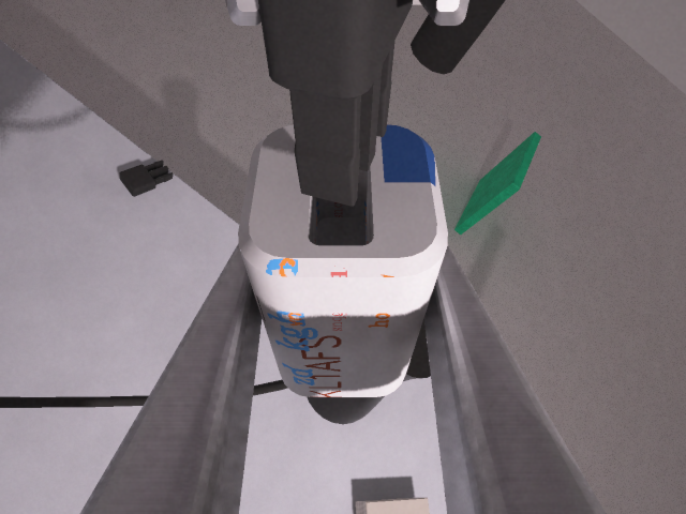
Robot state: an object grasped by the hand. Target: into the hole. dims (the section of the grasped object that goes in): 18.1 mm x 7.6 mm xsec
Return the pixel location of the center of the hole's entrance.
(341, 191)
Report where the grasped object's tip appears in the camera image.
(346, 159)
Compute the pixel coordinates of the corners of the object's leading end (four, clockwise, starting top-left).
(339, 119), (386, 129), (353, 206), (300, 193)
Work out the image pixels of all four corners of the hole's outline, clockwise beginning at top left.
(313, 146), (369, 146), (374, 245), (307, 245)
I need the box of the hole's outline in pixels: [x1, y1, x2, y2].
[307, 146, 374, 245]
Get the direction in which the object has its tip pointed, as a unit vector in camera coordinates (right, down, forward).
[0.00, 0.58, 0.82]
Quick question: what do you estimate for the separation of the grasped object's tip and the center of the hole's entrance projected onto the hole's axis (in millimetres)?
3.1 mm
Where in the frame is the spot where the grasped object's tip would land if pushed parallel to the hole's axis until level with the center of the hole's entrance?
(345, 175)
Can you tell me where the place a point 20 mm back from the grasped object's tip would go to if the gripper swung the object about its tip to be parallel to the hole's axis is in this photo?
(347, 16)
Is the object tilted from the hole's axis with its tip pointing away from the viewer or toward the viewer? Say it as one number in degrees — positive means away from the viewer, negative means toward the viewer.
0
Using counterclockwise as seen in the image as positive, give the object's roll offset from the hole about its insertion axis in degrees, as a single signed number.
-19
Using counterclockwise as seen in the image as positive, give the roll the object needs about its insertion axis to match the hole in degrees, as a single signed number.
19
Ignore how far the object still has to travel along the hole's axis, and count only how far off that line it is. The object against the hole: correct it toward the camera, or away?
toward the camera
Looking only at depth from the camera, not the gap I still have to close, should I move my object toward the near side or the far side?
Toward the near side.
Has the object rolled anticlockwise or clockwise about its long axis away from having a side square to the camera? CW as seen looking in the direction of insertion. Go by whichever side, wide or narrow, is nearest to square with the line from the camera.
Clockwise
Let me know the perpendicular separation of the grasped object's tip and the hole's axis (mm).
3.4 mm
